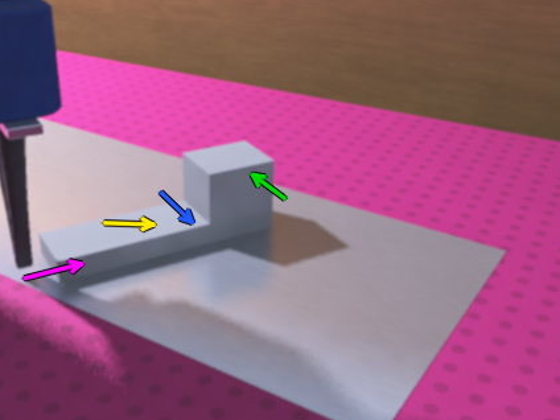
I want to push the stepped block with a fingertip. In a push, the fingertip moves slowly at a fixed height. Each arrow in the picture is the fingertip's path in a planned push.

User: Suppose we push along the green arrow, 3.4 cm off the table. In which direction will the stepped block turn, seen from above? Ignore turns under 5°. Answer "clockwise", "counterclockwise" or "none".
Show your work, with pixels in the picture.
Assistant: The push goes from (284, 198) to (252, 174).
In the picture, it goes mostly left.
The center of mass is at (190, 207). Projected to the push's height, it's at (190, 190).
The push's line passes above the center of mass.
Pushing left, above the center of mass, turns it counterclockwise.
Answer: counterclockwise
